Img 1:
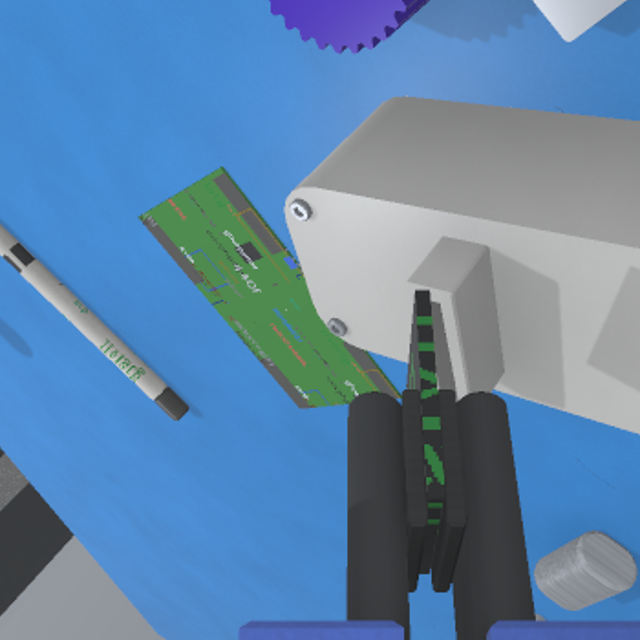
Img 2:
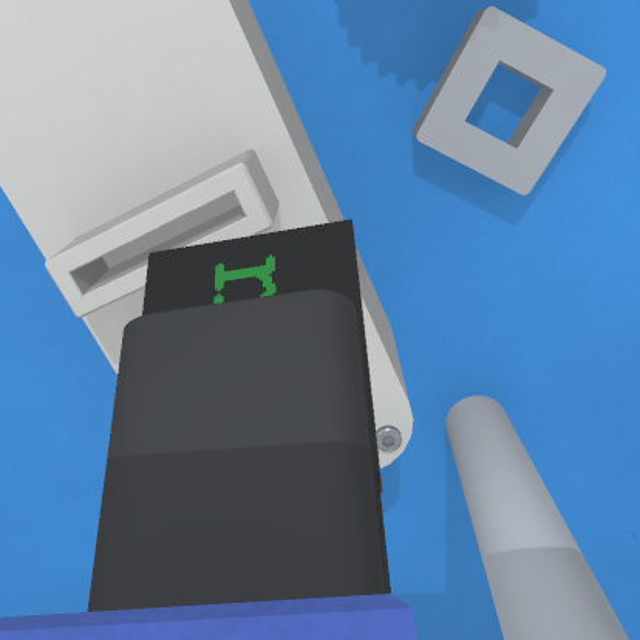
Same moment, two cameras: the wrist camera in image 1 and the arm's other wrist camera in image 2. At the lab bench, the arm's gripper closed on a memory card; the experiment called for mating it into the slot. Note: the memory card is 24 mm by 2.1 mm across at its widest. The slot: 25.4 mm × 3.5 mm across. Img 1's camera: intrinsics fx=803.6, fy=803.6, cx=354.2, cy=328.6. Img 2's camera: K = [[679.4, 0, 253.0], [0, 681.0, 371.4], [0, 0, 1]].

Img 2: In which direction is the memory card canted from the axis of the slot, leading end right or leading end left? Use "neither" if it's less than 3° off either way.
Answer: left

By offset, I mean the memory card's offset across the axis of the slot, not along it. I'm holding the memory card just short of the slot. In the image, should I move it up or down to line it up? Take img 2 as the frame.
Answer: down

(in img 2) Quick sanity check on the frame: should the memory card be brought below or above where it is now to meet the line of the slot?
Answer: Below

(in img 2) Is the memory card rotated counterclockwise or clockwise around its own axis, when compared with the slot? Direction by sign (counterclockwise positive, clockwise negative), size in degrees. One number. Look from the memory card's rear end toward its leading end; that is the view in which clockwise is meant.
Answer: -15

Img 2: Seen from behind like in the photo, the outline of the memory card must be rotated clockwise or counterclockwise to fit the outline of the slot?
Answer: counterclockwise

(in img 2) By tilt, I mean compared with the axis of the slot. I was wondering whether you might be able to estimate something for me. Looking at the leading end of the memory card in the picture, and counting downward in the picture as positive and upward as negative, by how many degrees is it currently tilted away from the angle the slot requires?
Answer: -32°
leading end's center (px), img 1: (417, 339)
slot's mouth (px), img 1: (440, 356)
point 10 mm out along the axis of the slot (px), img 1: (412, 397)
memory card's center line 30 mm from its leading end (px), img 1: (428, 525)
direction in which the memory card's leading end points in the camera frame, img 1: [0.00, -0.79, 0.61]
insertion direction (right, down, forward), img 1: [0.53, -0.65, 0.54]
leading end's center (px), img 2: (249, 241)
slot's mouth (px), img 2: (154, 246)
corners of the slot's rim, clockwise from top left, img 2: (68, 273), (233, 191), (246, 217), (82, 295)
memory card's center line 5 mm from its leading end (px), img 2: (249, 274)
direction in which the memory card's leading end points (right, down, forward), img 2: [0.00, -0.84, 0.54]
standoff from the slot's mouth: 9 mm
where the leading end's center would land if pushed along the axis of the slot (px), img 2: (257, 223)
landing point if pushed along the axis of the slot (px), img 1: (445, 301)
